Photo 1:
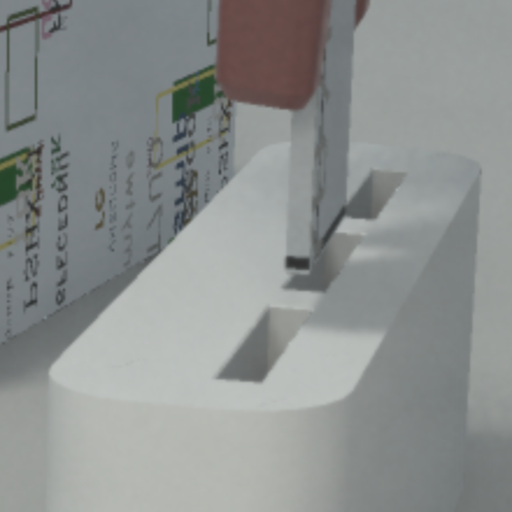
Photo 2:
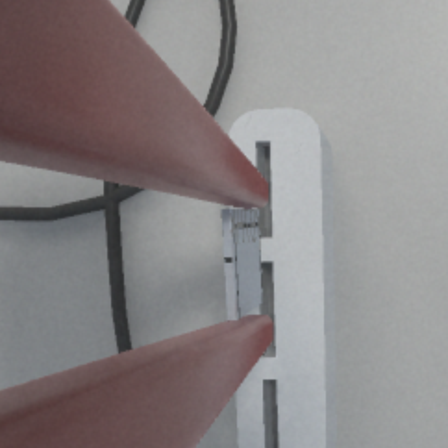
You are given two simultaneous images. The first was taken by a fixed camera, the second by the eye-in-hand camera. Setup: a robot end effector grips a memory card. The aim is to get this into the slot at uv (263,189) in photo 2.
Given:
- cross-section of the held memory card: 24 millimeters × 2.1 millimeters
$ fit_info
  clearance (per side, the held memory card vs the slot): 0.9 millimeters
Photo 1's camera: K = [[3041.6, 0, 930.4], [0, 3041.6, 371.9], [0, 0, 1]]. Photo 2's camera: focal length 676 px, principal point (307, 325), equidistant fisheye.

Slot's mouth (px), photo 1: (265, 341)
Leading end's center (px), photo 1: (316, 244)
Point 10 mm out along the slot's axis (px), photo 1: (270, 230)
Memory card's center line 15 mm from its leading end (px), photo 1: (323, 84)
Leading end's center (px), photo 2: (256, 256)
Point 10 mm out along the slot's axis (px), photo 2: (256, 188)
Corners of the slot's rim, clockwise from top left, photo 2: (255, 141), (270, 141), (272, 238), (257, 238)
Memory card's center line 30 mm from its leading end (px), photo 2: (230, 264)
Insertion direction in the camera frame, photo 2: [0.11, -0.16, 0.98]
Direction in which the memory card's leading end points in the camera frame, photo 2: [0.11, -0.16, 0.98]
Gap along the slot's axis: 4.9 mm
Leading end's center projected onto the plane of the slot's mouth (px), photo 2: (260, 254)
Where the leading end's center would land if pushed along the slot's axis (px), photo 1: (314, 296)
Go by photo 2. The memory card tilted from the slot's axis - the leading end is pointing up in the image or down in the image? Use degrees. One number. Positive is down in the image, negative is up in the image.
0
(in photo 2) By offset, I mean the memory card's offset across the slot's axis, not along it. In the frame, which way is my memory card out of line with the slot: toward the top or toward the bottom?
bottom
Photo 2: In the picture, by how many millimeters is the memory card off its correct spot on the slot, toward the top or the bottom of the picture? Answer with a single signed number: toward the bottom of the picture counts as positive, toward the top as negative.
+17.3 mm
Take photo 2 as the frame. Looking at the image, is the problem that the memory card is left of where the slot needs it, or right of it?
It's left of it.
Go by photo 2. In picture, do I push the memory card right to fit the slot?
Yes
